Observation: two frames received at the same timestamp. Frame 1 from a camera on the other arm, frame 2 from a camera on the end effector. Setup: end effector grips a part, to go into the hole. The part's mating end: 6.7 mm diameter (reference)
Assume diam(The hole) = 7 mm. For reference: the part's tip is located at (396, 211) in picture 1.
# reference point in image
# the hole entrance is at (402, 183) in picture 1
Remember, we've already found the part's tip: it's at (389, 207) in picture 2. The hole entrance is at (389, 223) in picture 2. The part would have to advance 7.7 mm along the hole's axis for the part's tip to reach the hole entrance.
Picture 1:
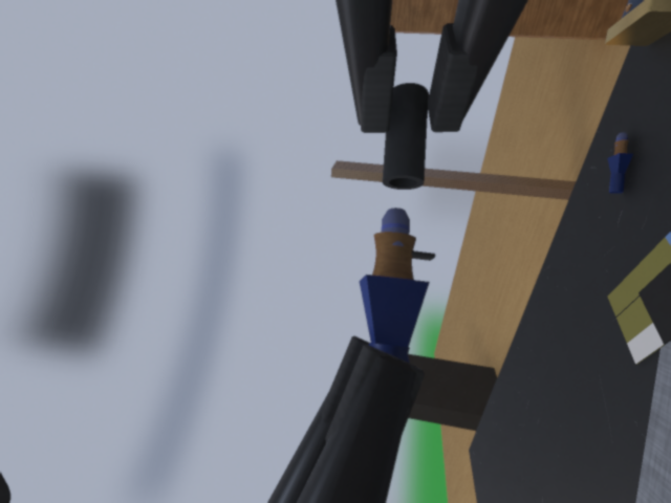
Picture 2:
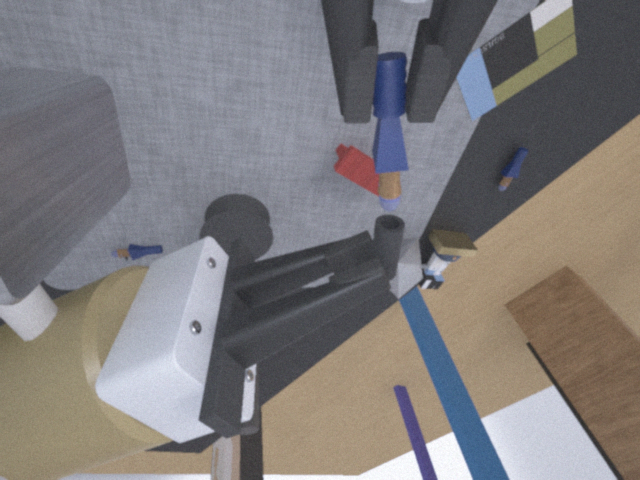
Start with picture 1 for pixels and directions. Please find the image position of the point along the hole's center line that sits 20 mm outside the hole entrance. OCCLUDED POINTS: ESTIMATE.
(398, 262)
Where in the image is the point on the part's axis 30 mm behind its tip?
(389, 338)
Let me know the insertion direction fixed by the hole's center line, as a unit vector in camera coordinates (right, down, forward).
[0.09, -0.98, 0.15]
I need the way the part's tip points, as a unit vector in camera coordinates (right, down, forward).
[0.10, -0.96, 0.27]
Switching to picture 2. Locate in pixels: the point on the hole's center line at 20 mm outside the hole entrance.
(397, 171)
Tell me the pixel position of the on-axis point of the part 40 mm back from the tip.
(388, 78)
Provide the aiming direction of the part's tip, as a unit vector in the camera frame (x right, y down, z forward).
[0.15, 0.75, 0.64]
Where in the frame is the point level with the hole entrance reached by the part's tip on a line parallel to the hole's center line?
(387, 225)
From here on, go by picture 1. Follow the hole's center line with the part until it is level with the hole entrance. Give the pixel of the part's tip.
(398, 180)
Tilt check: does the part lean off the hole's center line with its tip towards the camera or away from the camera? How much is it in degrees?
Away, 7 degrees
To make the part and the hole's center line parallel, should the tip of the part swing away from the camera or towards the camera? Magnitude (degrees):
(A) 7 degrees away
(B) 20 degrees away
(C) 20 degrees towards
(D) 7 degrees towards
D
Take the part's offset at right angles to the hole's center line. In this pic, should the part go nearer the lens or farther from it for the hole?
Farther
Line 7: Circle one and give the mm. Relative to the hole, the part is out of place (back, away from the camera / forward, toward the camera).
Forward, toward the camera, 1.5 mm
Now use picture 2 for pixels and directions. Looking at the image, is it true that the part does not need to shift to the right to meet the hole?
No
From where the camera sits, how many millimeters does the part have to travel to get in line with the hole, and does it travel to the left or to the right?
0.8 mm, to the right
